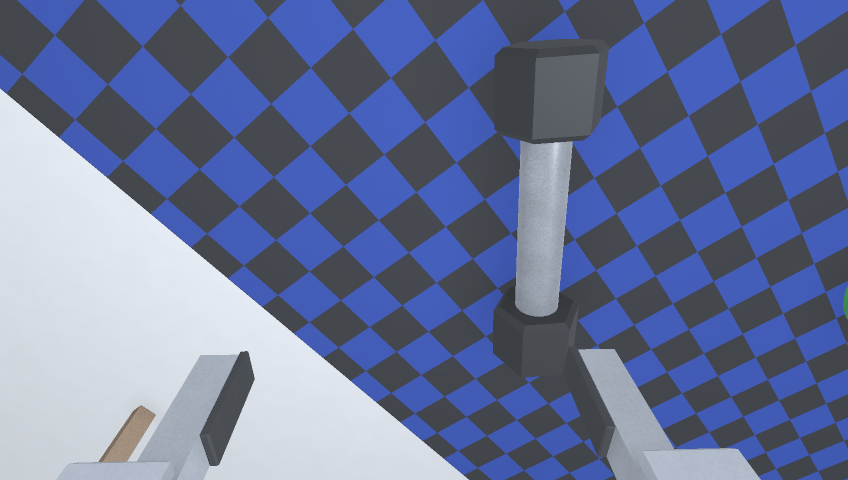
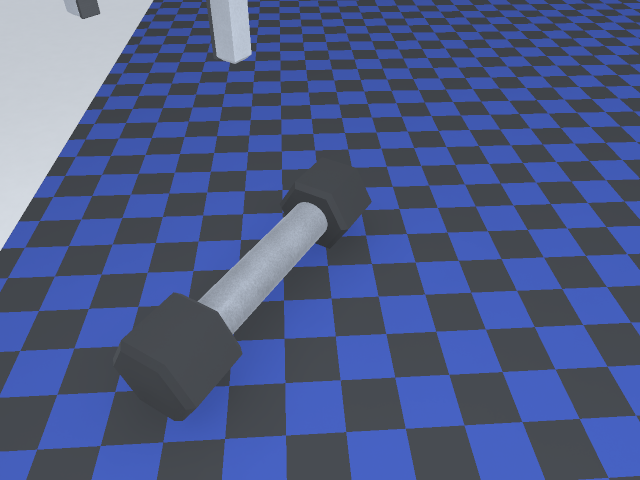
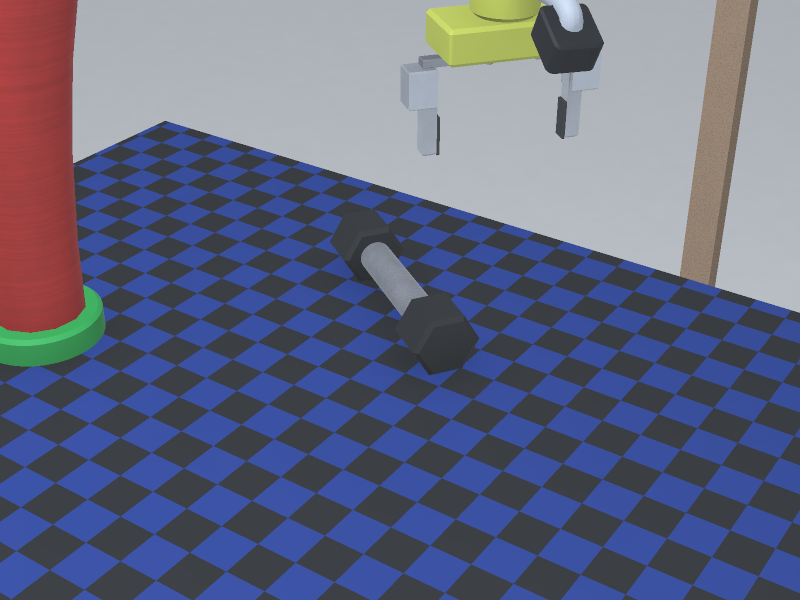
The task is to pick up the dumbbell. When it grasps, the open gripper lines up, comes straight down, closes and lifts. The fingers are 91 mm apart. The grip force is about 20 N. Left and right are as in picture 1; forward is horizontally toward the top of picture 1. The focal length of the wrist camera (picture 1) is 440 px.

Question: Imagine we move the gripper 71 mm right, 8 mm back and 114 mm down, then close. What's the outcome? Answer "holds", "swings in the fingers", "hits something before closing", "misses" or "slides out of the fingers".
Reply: holds

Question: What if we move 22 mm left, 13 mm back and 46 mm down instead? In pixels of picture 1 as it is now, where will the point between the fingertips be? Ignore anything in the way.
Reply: [354, 303]

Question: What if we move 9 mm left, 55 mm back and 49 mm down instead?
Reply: [391, 378]
